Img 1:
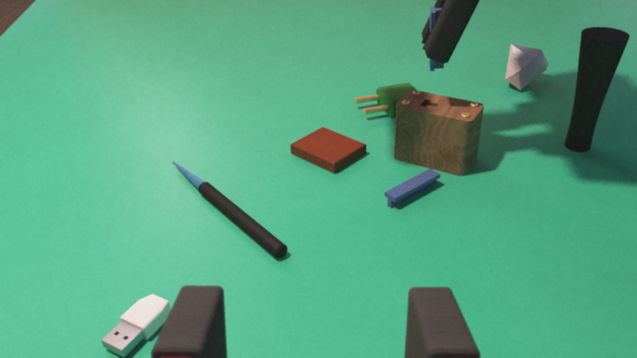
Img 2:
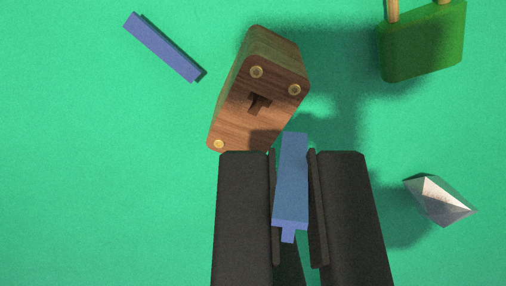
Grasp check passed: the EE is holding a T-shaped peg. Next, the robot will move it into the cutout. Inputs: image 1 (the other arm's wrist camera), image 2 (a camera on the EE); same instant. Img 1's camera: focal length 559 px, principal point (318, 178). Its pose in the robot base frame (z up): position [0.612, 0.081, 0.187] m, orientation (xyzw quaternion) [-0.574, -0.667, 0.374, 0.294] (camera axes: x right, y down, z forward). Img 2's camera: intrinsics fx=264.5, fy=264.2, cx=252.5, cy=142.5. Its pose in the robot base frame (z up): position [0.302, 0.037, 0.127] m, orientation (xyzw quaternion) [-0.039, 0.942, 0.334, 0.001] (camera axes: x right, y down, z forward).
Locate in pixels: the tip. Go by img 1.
(436, 67)

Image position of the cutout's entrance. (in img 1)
(430, 103)

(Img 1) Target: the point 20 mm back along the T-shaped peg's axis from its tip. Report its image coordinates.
(437, 37)

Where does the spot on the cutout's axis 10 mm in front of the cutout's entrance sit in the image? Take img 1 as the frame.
(431, 88)

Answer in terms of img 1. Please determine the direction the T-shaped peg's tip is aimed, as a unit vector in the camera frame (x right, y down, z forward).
[0.11, 0.75, 0.65]

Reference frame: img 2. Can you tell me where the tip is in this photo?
(294, 141)

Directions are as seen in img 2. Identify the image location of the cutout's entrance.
(256, 105)

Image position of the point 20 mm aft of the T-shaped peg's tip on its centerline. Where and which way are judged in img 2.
(291, 181)

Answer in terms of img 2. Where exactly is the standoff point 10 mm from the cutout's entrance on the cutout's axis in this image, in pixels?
(256, 119)

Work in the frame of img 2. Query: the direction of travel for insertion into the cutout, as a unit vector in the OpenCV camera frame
[0.03, -0.63, 0.78]

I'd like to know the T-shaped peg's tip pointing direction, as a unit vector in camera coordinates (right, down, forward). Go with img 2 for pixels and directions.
[0.16, -0.57, 0.81]

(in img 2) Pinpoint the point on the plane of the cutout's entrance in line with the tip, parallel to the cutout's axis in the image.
(289, 113)

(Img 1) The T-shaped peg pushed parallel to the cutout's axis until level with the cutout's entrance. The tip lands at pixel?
(434, 94)

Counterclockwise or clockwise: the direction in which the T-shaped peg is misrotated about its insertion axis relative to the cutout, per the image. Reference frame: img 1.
counterclockwise

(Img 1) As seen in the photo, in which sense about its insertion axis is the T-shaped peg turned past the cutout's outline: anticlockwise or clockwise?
anticlockwise

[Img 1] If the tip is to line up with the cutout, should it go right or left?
Left

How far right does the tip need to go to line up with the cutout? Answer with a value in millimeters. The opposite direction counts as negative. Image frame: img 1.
-2.1

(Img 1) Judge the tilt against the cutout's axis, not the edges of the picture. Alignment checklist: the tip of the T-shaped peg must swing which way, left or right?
left

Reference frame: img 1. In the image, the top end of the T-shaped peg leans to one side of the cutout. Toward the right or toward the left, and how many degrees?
Toward the left, 3°

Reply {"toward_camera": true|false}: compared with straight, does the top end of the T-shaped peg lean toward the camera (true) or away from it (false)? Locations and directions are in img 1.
{"toward_camera": true}

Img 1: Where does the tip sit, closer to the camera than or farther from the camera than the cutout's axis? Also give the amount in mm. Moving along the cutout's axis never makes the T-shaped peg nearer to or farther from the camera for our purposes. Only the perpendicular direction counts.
13.5 mm farther
